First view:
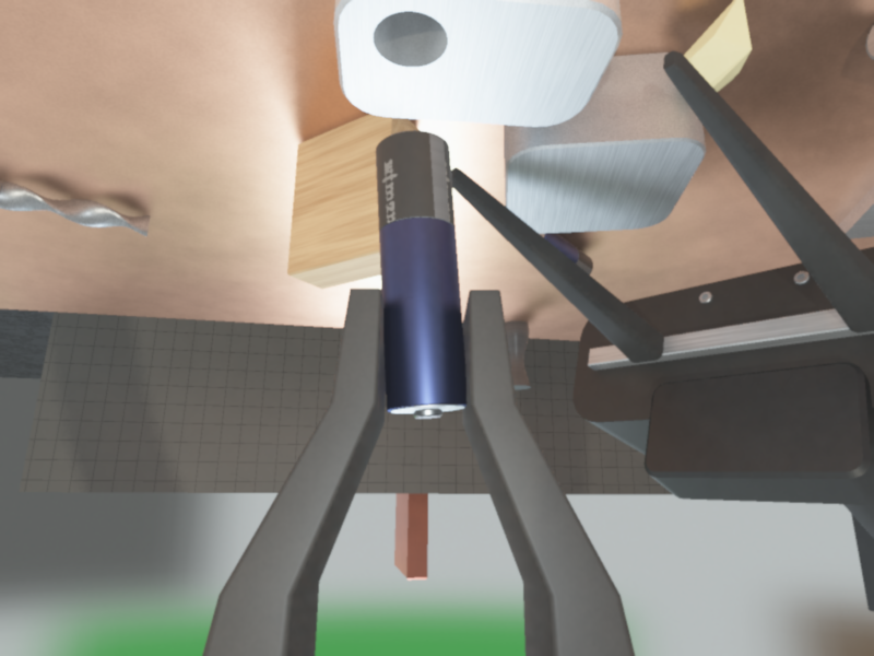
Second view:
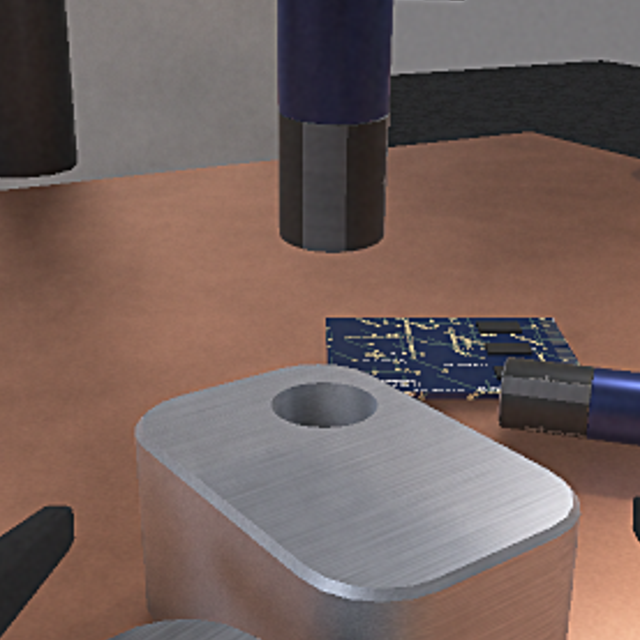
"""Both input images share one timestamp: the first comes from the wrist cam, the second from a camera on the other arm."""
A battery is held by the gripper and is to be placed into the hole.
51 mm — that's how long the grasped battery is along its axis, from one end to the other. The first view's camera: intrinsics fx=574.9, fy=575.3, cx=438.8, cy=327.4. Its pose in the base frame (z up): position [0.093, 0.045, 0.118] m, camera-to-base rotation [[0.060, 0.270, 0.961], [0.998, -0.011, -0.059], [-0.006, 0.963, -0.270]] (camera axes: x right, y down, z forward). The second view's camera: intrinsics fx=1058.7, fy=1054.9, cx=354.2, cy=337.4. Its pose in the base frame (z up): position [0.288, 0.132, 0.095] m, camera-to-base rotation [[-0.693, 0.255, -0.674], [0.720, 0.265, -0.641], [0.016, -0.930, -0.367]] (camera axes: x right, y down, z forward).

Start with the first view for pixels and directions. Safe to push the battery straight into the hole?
Not yet. Swing the battery's back end 4.1 degrees left and 2.8 degrees to the near side, pivoting on its tip. Move the battery 0.9 mm left. Then push it straight in.

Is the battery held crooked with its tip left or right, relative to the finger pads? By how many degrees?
4.0 degrees left
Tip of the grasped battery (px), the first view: (412, 149)
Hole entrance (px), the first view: (410, 41)
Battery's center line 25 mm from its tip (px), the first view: (419, 272)
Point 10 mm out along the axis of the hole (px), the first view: (409, 82)
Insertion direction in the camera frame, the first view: [0.01, -0.96, 0.27]
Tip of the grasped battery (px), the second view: (331, 235)
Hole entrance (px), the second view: (324, 404)
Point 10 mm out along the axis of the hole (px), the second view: (324, 340)
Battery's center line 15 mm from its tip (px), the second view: (333, 126)
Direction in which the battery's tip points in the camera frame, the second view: [-0.02, 0.89, 0.45]
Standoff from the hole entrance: 25.6 mm
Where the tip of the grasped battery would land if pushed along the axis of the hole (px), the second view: (330, 405)
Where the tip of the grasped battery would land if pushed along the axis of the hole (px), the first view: (414, 39)

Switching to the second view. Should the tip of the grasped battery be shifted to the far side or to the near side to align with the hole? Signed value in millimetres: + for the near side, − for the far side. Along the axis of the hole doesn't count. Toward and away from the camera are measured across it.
-0.4
